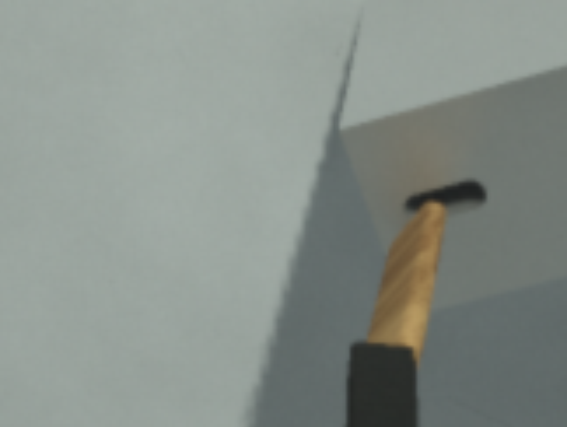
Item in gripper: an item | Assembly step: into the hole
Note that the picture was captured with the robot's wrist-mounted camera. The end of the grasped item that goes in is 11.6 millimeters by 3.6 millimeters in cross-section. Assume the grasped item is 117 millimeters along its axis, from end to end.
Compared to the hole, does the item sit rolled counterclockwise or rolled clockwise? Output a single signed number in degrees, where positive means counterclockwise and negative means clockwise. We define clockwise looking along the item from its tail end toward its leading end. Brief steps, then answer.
Across its leading end, its midline runs from (415, 215) to (426, 223)
Matched to the hole, that would run from (418, 213) to (422, 225)
So it's rolled about 34° counterclockwise
So: +34

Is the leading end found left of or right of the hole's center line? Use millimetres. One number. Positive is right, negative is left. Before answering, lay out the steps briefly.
Leading end at (420, 219), hole at (445, 201)
Gap along the axis ≈ 0.6 mm
Pushed straight in, it lands at (420, 217)
Its miss has a component of 23.4 px left
Scale that way ≈ 6.56 px/mm
Offset = 23.4 / 6.56 = 3.6 mm
So: -3.6

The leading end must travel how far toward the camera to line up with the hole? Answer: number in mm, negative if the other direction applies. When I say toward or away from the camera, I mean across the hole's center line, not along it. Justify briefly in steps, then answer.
Leading end at (420, 219), hole at (445, 201)
Gap along the axis ≈ 0.6 mm
Pushed straight in, it lands at (420, 217)
Its miss has a component of 16.8 px away from the camera
Scale that way ≈ 5.87 px/mm
Offset = 16.8 / 5.87 = 2.9 mm
So: +2.9

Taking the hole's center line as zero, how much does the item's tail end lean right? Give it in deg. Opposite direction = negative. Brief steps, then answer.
Leading end at (420, 219)
20 mm back along its center line: (405, 287)
If it were straight, that would be at (416, 293)
The difference has a component of 10.4 px left
At about 7.25 px/mm, that's 10.4 / 7.25 = 1.4 mm
Its tail end leans asin(1.4 / 20) = 4° that way, so its leading end points right
So: -4

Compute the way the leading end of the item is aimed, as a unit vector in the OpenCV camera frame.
[0.14, -0.22, 0.97]
